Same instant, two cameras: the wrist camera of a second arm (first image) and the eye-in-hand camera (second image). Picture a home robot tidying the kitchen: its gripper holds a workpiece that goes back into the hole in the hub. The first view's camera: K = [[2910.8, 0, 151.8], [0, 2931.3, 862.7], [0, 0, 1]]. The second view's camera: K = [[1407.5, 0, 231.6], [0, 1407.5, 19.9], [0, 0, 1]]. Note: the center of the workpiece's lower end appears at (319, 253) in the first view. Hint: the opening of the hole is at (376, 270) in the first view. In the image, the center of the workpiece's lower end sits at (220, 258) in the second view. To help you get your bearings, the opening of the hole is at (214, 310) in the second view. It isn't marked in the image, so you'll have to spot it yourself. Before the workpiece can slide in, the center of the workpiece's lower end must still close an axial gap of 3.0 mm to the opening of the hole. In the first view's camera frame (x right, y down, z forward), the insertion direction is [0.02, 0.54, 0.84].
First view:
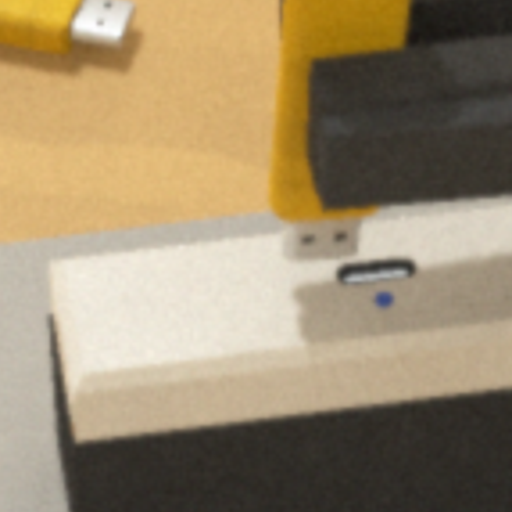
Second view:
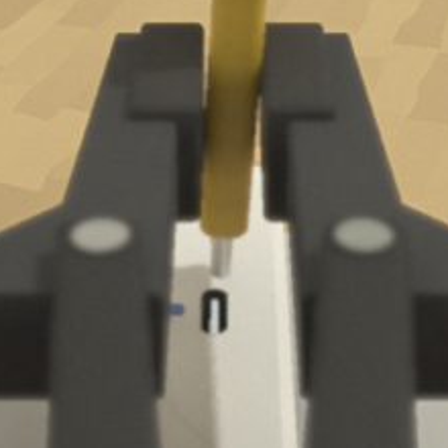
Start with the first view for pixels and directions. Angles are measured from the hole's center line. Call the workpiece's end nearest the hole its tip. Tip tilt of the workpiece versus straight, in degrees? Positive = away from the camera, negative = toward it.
-4.1°

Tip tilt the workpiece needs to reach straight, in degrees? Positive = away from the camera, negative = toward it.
+4.1°

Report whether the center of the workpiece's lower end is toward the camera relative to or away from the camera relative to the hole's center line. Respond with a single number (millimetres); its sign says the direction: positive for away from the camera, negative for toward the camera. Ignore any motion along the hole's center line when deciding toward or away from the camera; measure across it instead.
-1

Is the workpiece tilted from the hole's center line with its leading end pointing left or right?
Left

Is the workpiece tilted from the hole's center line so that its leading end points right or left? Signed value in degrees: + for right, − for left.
-2.7
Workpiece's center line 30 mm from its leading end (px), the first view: (344, 23)
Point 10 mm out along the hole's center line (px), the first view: (380, 203)
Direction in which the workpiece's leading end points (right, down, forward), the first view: [-0.03, 0.59, 0.80]
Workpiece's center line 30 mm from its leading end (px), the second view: (235, 34)
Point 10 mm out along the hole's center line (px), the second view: (214, 236)
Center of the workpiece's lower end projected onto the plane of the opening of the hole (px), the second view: (220, 280)
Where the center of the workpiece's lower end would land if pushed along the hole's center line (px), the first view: (319, 273)

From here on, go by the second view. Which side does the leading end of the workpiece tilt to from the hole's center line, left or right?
Left

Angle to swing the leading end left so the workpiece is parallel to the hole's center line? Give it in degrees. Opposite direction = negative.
-3.4
